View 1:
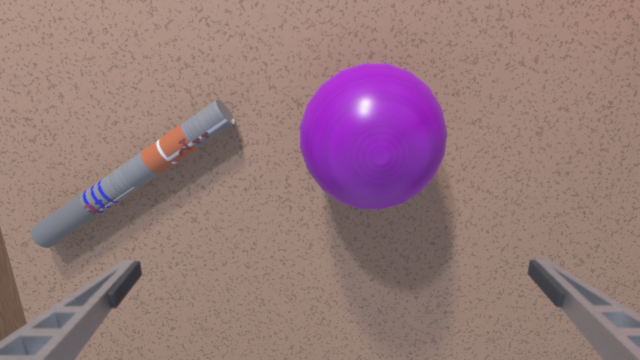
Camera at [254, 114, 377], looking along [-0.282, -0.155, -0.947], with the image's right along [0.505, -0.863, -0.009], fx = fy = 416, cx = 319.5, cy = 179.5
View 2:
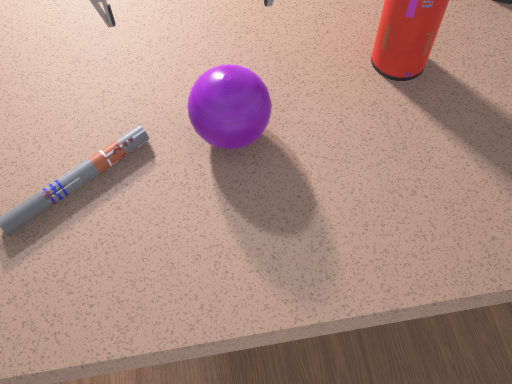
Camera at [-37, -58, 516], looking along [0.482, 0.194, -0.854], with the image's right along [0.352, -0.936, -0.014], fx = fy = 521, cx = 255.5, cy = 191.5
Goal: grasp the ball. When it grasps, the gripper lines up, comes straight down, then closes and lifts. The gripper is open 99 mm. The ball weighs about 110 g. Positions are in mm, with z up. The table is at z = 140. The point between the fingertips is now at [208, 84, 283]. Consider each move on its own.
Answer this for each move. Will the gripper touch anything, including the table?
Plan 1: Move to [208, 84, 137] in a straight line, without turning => Yes.
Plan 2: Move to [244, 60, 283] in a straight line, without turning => No.
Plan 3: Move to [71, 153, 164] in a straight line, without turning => No.
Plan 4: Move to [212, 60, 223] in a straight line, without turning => No.
